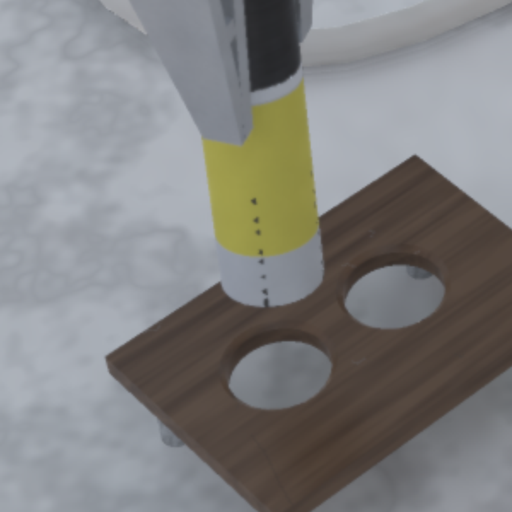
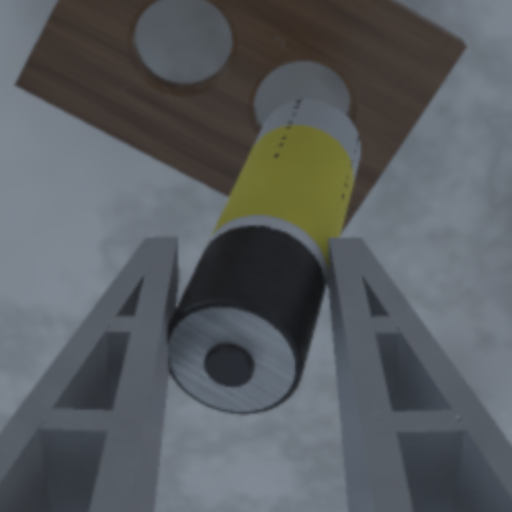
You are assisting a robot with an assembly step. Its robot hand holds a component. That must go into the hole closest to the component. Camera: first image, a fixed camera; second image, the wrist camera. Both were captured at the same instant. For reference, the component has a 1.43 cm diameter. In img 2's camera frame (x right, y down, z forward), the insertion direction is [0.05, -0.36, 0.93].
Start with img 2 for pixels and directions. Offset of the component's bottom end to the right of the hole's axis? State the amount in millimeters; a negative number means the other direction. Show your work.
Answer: Tip at (310, 145), hole at (302, 109)
Gap along the axis ≈ 19.4 mm
Pushed straight in, it lands at (304, 96)
Its miss has a component of 2.9 px to the right
Scale that way ≈ 6.35 px/mm
Offset = 2.9 / 6.35 = 0.5 mm
So: 0.5
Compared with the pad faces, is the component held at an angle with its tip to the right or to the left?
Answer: right
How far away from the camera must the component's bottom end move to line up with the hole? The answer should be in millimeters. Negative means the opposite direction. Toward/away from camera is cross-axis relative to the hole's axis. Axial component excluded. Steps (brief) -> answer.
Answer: Img 2: tip at (310, 145), hole at (302, 109)
Img 1: tip at (273, 278), hole at (278, 364)
Let g be the gap along the axis, d the offset away from img 2's camera, and s the offset to the right in img 2
s ≈ 0.5 mm
In img 2 it looks 5.1 mm out along the axis: 0.36 g + 0.93 d = 5.1
In img 1 it looks 11.9 mm out along the axis: 0.66 g + 0.3 d - 0.69 s = 11.9
Solving: g = 19.5 mm, d = -2.1 mm
So: 2.1
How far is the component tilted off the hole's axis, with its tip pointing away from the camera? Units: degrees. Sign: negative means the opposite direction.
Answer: -1
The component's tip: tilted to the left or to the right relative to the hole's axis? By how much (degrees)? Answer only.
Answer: right, 12°
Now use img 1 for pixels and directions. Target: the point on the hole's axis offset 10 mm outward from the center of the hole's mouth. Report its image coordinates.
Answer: (268, 318)
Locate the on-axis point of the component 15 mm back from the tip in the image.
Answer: (262, 189)
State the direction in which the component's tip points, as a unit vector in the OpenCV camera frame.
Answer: [0.00, 0.84, 0.55]
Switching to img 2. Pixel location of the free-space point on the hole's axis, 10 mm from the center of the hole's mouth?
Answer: (305, 133)
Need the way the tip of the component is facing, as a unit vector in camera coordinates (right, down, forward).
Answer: [0.25, -0.39, 0.89]
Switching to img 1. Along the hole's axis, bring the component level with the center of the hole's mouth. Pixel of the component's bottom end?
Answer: (291, 368)
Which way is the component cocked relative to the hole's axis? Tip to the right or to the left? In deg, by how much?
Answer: left, 4°
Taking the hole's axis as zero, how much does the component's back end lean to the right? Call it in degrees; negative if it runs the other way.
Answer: 4
